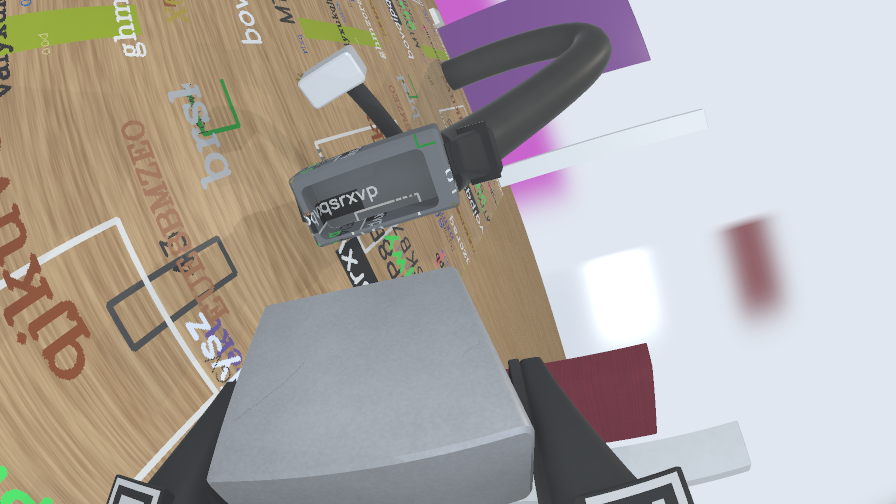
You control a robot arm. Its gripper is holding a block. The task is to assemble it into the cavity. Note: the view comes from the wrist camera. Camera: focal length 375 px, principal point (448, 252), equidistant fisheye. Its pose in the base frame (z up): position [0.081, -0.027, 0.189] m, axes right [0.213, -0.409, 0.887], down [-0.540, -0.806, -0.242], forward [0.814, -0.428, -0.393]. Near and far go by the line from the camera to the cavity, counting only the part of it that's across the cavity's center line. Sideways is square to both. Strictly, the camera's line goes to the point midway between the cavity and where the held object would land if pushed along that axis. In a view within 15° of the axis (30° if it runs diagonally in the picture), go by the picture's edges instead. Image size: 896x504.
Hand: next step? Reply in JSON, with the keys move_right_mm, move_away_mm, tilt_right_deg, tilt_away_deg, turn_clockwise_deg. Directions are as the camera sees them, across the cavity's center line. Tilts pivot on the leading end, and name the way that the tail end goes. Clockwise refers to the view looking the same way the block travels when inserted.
{"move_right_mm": -16.5, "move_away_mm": -8.4, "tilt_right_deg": -8, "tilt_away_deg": 8, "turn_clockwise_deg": -9}
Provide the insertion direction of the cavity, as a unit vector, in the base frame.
[0.97, 0.00, -0.24]
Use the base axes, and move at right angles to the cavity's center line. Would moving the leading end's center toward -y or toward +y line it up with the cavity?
+y
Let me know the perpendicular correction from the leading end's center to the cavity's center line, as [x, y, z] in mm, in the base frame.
[-1.1, 18.0, -4.2]
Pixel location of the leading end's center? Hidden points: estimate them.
(367, 323)
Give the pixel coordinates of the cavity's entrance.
(368, 196)
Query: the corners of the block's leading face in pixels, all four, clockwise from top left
(265, 307), (454, 266), (464, 334), (294, 369)
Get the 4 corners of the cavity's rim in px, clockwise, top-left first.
(299, 189), (421, 147), (441, 205), (322, 241)
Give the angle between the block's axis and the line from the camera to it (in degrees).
34°
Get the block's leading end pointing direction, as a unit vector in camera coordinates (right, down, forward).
[-0.19, -0.40, 0.90]
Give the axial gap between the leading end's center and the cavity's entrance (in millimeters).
71.4 mm
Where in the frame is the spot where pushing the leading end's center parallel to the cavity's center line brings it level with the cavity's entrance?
(394, 226)
